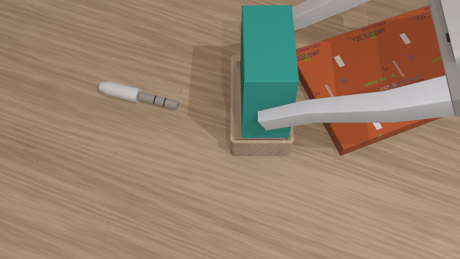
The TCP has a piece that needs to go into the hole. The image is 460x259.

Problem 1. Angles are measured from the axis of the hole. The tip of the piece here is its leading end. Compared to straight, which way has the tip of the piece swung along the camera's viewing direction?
Toward the camera
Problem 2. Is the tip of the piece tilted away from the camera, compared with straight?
No
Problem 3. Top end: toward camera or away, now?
away
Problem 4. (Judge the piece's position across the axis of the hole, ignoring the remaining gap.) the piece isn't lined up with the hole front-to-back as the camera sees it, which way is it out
forward, toward the camera
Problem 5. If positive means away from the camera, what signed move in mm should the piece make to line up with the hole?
+5.4 mm
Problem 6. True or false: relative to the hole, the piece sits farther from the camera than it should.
False
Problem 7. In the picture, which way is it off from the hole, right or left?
right
